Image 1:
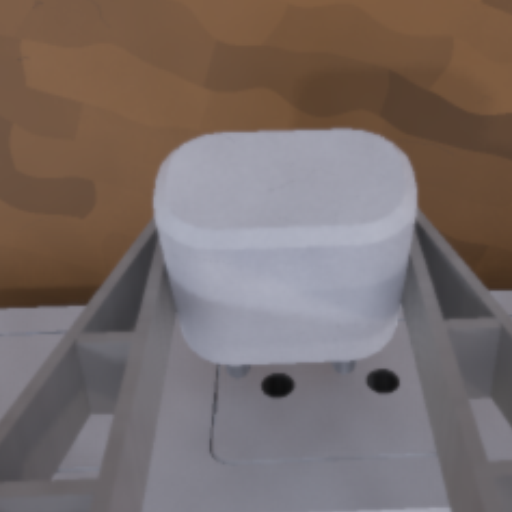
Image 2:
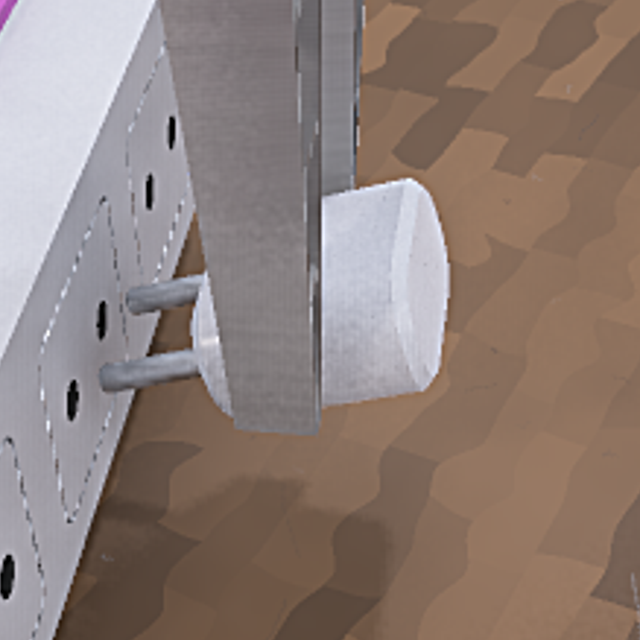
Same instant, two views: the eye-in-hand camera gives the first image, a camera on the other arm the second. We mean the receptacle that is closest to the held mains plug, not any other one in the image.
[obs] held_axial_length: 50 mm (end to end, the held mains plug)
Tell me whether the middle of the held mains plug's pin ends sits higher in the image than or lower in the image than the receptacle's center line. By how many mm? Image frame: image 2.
3.2 mm higher
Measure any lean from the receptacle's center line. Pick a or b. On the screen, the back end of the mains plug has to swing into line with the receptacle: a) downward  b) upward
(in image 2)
a
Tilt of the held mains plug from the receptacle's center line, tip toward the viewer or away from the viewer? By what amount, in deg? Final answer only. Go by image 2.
11.3 degrees away
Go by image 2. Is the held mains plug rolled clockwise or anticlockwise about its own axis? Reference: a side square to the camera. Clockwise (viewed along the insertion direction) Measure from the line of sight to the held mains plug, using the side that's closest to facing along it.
anticlockwise
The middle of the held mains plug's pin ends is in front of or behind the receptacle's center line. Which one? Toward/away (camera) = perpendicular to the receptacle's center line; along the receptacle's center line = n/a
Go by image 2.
behind
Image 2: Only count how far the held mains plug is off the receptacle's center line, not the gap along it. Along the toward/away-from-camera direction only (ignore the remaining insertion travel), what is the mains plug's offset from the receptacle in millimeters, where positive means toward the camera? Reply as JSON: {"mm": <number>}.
{"mm": -6.4}
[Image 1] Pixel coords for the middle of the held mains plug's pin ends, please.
(291, 366)
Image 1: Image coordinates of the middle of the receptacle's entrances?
(330, 383)
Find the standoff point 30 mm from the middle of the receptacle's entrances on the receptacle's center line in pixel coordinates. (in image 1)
(331, 245)
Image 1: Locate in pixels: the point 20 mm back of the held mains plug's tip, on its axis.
(289, 304)
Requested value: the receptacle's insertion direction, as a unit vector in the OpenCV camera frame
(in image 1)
[0.01, 0.87, 0.49]
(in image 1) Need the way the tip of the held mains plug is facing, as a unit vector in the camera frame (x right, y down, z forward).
[0.00, 0.69, 0.73]
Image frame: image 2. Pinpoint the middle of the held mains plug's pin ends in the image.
(117, 340)
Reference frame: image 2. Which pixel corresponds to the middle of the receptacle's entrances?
(87, 359)
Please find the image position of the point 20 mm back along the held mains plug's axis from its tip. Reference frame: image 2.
(237, 317)
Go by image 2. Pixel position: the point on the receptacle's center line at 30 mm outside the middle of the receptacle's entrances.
(284, 373)
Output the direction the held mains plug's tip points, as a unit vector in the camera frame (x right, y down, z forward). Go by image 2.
[-0.93, 0.11, 0.36]
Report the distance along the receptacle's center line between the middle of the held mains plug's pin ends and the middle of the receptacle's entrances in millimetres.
2.8 mm
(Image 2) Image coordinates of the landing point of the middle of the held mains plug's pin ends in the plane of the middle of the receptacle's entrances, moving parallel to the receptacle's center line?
(99, 338)
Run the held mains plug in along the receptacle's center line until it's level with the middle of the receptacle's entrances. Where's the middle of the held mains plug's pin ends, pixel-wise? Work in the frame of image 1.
(291, 378)
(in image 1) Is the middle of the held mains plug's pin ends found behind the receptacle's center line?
yes
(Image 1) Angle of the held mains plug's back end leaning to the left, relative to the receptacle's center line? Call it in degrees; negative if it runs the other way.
-0.6
